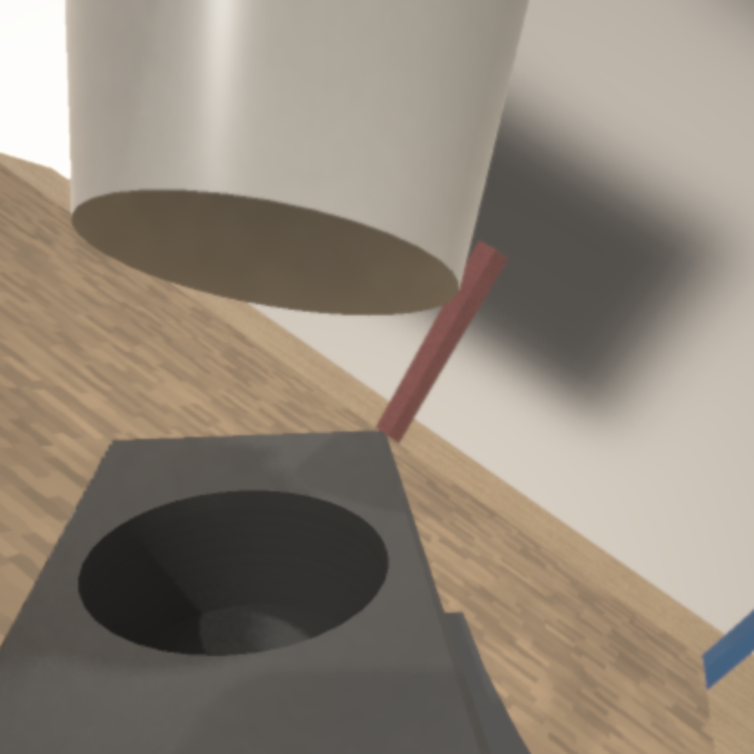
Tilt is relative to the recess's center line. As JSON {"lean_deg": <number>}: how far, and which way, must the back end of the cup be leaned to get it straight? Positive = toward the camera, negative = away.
{"lean_deg": 21}
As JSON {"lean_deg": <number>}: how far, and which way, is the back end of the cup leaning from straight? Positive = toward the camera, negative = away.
{"lean_deg": -21}
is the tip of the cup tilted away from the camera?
no
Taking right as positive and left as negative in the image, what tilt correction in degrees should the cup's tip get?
11°
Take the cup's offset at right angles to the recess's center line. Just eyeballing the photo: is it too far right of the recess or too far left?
It's too far right.
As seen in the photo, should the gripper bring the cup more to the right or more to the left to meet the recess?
It should bring it more to the left.
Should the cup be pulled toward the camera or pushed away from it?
pushed
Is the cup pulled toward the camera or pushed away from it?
pulled
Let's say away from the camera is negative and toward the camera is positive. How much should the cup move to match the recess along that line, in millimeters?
-3.6 mm
